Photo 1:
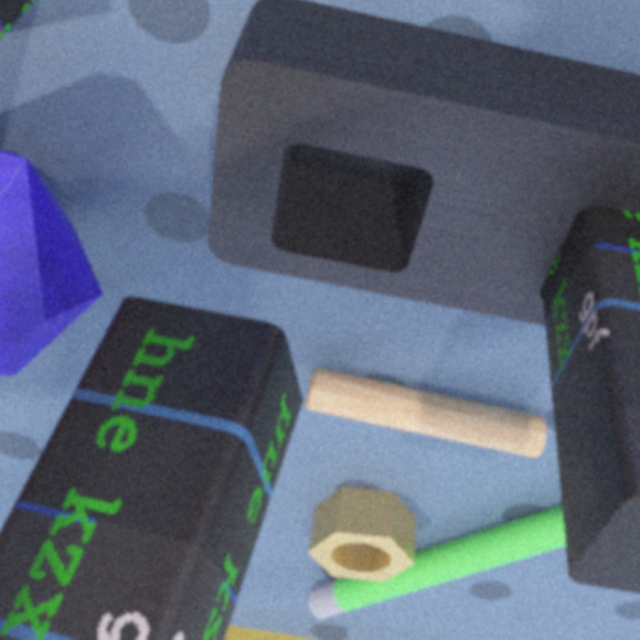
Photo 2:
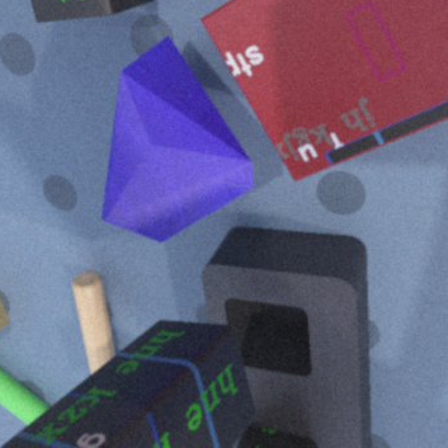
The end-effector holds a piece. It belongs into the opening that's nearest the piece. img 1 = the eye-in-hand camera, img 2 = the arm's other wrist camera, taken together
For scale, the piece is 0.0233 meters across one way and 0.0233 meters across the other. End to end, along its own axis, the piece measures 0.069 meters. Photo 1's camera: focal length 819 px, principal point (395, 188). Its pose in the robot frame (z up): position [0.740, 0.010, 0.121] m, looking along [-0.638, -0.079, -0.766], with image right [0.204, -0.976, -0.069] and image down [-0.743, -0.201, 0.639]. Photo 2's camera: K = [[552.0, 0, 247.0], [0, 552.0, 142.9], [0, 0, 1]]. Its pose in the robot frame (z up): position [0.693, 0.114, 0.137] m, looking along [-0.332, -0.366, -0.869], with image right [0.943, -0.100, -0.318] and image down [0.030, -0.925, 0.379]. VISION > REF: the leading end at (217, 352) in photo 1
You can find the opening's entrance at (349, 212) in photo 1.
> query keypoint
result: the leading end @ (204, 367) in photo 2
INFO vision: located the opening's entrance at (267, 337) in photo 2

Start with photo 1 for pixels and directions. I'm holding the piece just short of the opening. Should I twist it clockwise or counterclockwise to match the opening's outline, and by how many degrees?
Clockwise, 12 degrees.
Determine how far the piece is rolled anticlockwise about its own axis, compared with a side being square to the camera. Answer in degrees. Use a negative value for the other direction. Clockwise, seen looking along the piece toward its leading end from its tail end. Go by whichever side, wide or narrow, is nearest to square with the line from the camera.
22
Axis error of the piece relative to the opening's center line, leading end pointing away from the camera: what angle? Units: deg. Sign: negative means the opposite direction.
-12
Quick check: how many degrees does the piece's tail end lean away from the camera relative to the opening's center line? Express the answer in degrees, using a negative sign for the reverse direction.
12
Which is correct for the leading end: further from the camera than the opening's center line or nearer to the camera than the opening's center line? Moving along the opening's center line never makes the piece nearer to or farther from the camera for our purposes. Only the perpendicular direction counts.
Further
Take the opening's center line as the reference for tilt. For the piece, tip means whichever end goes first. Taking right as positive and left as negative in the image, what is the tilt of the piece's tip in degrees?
7°
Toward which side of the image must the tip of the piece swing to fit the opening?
Left
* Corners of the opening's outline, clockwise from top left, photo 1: (285, 139), (438, 171), (405, 275), (269, 248)
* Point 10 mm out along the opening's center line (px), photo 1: (342, 254)
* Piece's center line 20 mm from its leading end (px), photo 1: (159, 490)
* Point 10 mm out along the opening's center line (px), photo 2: (257, 363)
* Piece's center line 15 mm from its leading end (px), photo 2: (163, 409)
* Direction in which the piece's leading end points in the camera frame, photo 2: [0.51, -0.25, 0.83]
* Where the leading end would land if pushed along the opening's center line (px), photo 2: (244, 292)
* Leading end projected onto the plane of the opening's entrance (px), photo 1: (257, 217)
